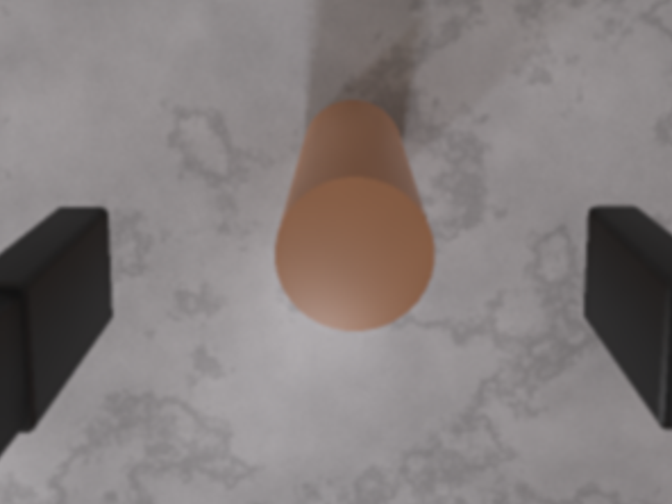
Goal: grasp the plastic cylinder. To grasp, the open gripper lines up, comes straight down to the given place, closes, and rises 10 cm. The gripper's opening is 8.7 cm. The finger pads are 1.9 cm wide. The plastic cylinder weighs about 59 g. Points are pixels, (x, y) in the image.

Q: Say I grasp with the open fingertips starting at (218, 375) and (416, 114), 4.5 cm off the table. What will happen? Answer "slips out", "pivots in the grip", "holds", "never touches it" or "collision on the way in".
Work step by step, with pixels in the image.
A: Way in: clear.
The fingers overlap it by 3.7 cm from their tips.
Width at the pads: 3.3 cm
Once gripped, the pads press on it head-on.
Weight: about 59 g
Center of mass: (353, 188), 0.1 cm horizontally from the middle of where it's gripped
The pads can hold that.
Answer: holds
